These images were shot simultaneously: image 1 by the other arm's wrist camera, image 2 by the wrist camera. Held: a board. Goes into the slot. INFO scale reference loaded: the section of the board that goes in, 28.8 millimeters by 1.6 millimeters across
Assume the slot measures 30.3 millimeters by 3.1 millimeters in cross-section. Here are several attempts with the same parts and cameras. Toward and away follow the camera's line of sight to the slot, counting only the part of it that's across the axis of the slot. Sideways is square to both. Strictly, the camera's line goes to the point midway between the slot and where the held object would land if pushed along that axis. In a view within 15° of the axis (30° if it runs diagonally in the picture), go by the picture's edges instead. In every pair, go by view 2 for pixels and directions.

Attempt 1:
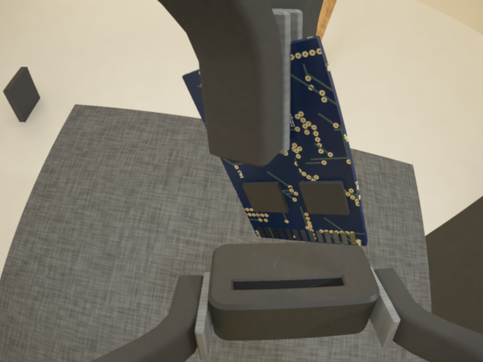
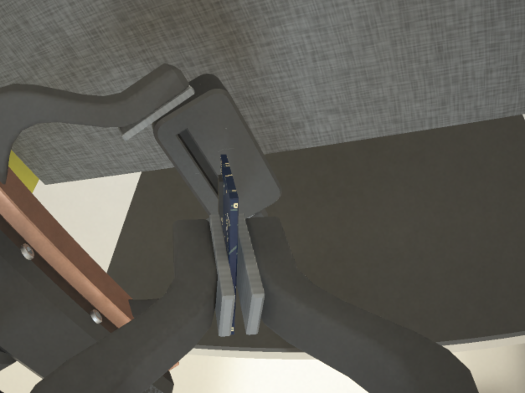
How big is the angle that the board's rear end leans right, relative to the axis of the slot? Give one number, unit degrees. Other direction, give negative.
-4
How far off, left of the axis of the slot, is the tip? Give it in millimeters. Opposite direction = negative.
-1.0
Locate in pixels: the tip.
(223, 204)
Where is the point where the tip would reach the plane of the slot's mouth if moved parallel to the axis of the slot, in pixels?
(213, 178)
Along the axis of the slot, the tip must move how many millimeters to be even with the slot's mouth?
14.7 mm

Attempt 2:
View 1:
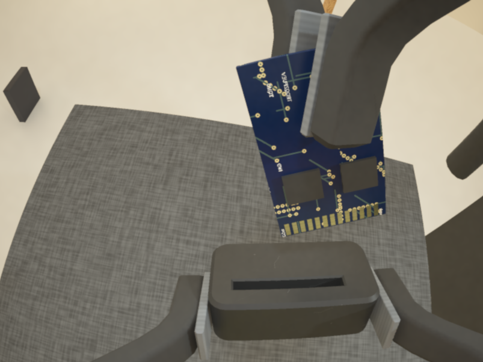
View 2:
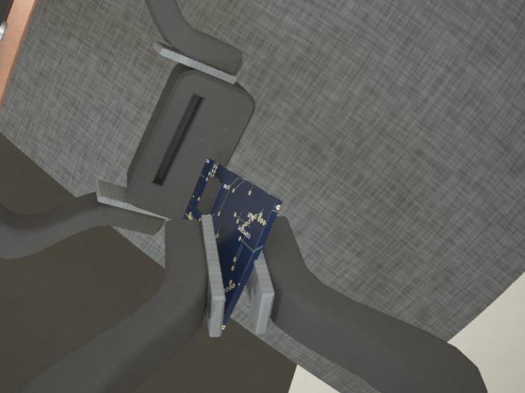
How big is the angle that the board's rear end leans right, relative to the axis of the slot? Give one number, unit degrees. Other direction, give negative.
10
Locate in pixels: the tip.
(190, 205)
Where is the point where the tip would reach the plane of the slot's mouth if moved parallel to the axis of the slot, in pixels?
(184, 184)
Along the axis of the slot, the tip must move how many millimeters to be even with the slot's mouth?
13.6 mm

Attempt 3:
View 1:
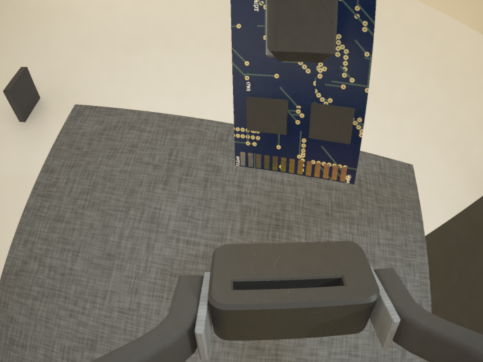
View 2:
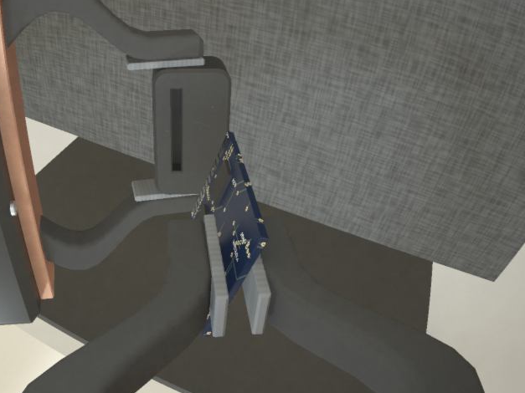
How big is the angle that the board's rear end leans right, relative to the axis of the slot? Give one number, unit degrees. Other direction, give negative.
0
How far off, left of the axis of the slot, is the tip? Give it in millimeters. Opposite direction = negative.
-8.4
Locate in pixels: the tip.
(210, 176)
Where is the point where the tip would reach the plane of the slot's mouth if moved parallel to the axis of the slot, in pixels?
(202, 132)
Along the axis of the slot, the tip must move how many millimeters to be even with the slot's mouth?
28.4 mm

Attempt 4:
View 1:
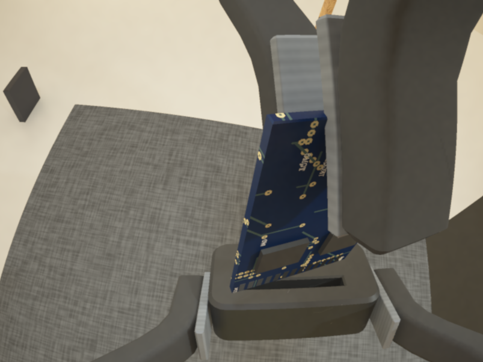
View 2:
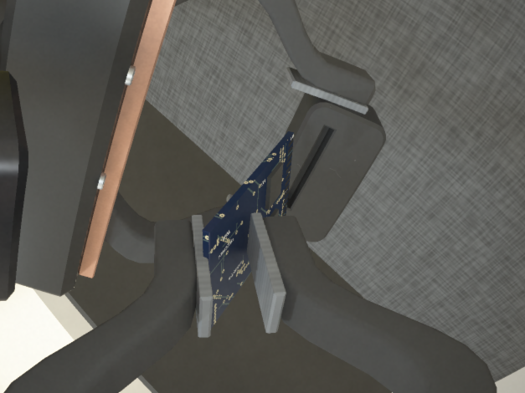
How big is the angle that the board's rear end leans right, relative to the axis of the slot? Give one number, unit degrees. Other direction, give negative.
-21
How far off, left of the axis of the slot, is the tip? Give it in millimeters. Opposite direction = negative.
5.8
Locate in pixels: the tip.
(287, 178)
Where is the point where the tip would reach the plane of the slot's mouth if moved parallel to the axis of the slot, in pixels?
(287, 158)
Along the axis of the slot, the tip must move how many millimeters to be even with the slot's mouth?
11.5 mm
